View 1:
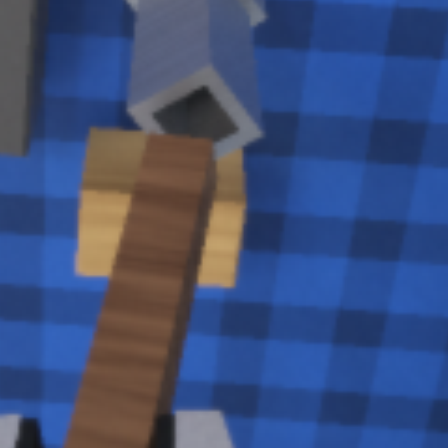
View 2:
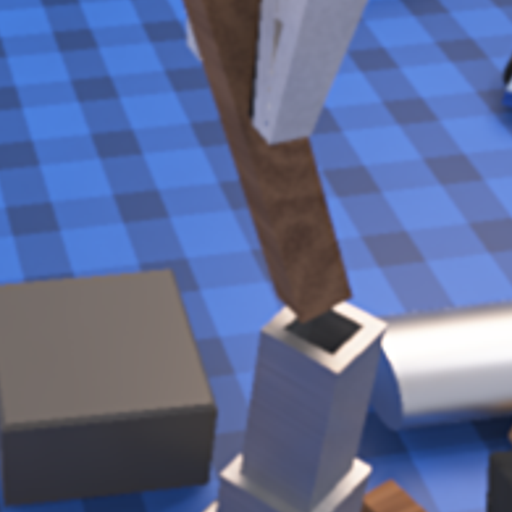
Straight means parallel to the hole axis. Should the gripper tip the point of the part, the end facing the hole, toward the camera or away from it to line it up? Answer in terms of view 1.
Away from it

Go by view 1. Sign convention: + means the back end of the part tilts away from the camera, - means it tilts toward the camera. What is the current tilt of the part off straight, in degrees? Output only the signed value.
+18

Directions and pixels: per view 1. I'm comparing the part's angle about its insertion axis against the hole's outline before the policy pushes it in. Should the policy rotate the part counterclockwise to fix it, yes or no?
Yes.

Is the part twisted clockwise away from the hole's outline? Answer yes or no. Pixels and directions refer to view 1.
Yes

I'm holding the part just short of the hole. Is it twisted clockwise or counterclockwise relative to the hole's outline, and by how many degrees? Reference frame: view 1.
Clockwise, 29 degrees.

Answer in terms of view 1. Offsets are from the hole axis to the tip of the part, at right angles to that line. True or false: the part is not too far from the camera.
False

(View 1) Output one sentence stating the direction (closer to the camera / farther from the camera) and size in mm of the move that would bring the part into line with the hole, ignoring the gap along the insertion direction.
Move it 1 mm closer to the camera.

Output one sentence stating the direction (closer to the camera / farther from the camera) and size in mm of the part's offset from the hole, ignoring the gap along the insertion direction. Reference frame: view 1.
The part is 1 mm farther from the camera.

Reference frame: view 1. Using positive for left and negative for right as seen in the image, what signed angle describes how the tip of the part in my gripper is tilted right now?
-11°

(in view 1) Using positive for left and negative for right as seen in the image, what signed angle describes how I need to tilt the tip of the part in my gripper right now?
11°

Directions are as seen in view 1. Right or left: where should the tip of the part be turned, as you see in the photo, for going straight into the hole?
left

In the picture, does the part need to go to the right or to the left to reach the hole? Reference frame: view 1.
It needs to go to the right.

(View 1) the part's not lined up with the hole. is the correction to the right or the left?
to the right
